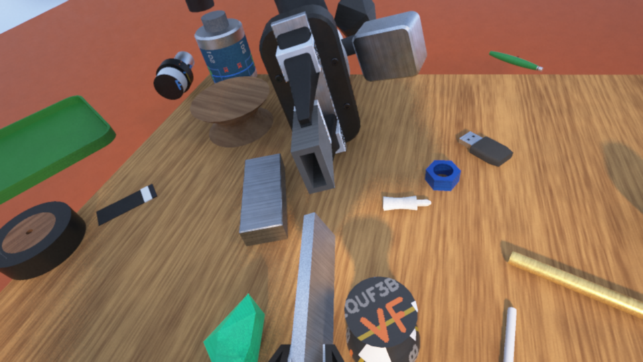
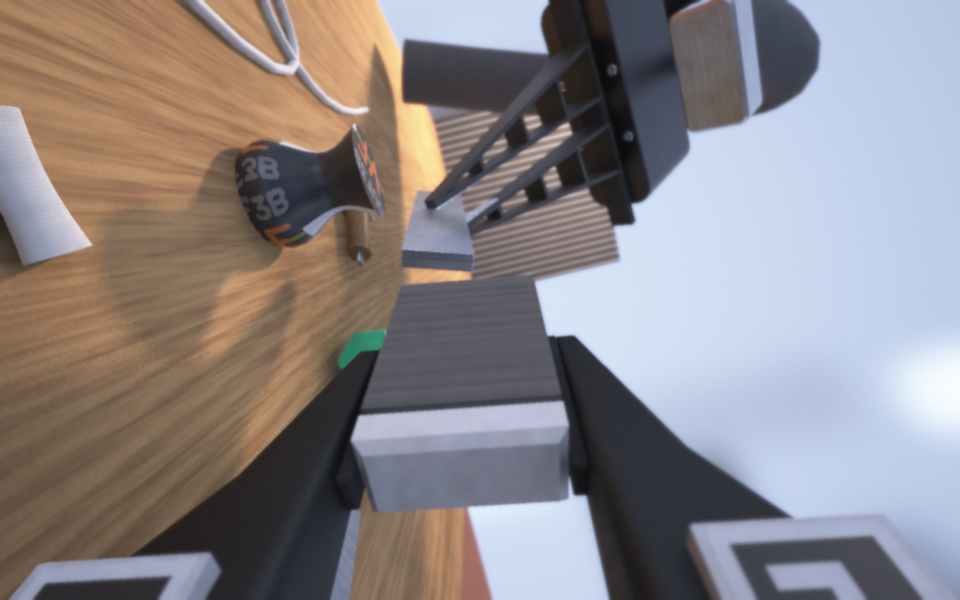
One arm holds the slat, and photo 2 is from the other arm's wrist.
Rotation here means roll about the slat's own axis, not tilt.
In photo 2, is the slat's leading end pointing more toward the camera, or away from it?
Toward
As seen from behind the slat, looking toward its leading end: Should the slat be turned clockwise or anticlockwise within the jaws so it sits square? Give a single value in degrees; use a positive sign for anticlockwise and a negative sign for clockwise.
-28.1
